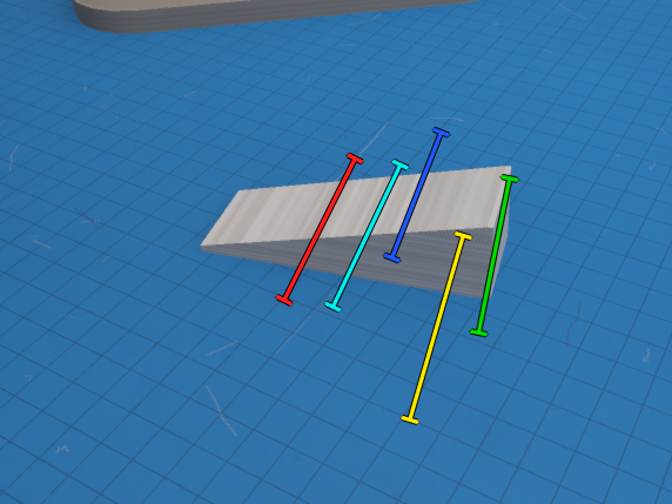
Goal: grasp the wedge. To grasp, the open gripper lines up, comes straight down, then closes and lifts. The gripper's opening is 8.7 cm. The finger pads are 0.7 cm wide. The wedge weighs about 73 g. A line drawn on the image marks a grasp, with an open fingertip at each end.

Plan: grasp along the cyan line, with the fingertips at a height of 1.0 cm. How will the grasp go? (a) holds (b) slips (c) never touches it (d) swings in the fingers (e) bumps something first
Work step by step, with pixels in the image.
Open fingertips: (332, 306) and (400, 164)
Way in: clear.
The fingers overlap it by 1.2 cm from their tips.
Width at the pads: 3.6 cm
Once gripped, the pads press on it head-on.
Weight: about 73 g
Center of mass: (393, 227), 0.9 cm horizontally from the middle of where it's gripped
The pads can hold that.
Answer: a
